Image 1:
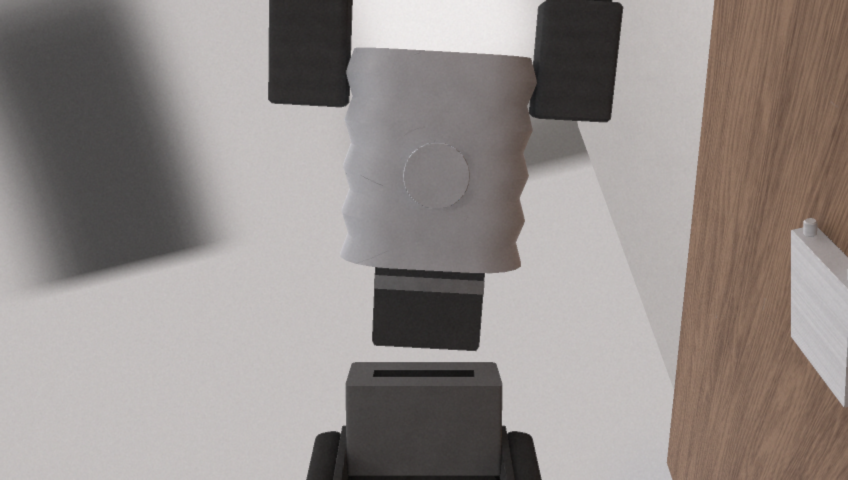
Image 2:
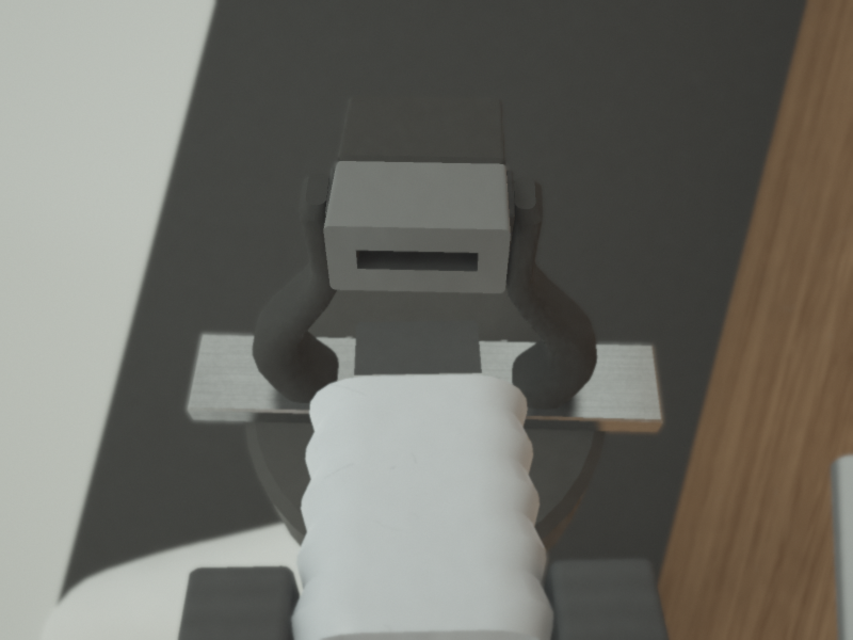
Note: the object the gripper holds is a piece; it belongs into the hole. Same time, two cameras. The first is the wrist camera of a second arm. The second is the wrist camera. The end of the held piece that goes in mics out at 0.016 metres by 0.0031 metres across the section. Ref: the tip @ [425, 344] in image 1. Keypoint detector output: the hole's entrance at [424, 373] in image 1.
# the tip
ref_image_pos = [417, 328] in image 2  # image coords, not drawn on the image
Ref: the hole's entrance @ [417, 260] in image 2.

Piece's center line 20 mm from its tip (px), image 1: [433, 214]
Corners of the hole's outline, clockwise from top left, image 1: [374, 370], [473, 370], [475, 377], [372, 377]
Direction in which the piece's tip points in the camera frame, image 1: [-0.06, 0.98, 0.21]
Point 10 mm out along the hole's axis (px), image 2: [413, 313]
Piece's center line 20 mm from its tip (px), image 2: [419, 457]
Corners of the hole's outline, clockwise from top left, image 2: [355, 250], [478, 252], [477, 271], [357, 268]
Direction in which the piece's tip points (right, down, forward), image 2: [-0.02, -0.75, 0.66]
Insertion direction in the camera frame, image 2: [0.03, -0.71, 0.70]
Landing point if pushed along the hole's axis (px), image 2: [419, 294]
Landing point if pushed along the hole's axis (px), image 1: [425, 387]

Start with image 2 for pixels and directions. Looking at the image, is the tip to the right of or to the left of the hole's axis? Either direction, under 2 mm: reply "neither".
neither

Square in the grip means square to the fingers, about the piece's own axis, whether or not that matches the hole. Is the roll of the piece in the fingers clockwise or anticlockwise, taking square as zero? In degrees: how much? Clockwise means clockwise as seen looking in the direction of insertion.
0°

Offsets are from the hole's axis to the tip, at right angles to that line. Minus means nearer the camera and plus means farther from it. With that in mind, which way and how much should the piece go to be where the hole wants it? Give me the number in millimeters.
-6.1 mm

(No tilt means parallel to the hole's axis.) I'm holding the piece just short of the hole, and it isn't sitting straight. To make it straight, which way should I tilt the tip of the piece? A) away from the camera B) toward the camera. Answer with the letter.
A

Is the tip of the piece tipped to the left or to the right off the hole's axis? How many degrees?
3° left

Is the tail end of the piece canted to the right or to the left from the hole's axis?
Right

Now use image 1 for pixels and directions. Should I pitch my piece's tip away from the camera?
No.
